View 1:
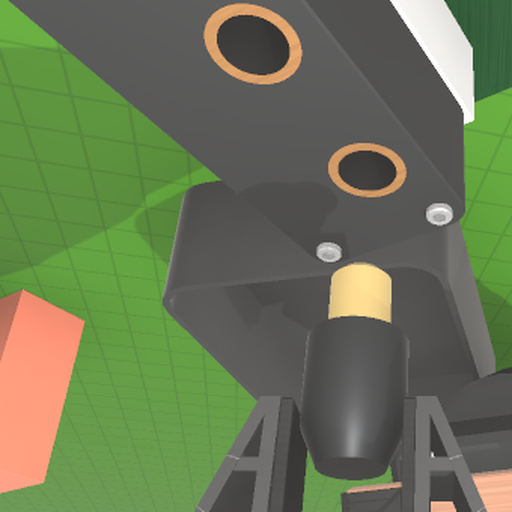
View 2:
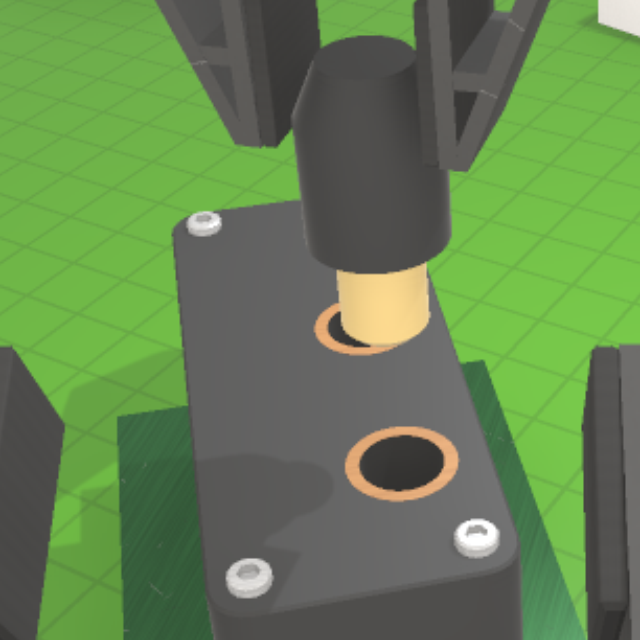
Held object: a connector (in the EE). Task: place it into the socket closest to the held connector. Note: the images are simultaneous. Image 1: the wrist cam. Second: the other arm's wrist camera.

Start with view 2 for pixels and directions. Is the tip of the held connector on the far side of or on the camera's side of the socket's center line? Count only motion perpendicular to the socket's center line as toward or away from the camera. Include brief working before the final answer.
View 2: tip at [386, 329], socket at [401, 462]
View 1: tip at [362, 274], socket at [367, 171]
Let g be the gap along the axis, d the offset away from view 2's camera, and s the offset to the right in view 2
s ≈ -0.6 mm
In view 2 it looks 16.7 mm out along the axis: 0.76 g + 0.65 d = 16.7
In view 1 it looks 18.3 mm out along the axis: 0.75 g - 0.58 d - 0.32 s = 18.3
Solving: g = 23.1 mm, d = -1.3 mm
Final answer: Camera's side

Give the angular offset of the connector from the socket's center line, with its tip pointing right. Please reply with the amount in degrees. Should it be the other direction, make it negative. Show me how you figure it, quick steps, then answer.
Tip at [386, 329]
30 mm back along its center line: [369, 115]
If it were straight, that would be at [369, 115]
The difference has a component of 0.0 px left
At about 8.79 px/mm, that's 0.0 / 8.79 = 0.0 mm
Its rear end leans asin(0.0 / 30) = 0° that way
Final answer: 0

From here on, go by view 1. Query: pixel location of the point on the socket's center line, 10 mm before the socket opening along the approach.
[364, 211]

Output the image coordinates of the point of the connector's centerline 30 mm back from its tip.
[353, 426]

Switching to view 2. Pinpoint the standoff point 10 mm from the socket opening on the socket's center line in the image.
[397, 404]

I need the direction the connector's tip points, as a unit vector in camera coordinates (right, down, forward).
[0.03, 0.83, 0.56]

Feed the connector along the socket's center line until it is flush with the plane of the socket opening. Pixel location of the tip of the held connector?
[397, 470]

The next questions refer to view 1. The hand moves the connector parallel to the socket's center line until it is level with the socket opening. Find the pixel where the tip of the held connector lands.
[367, 176]
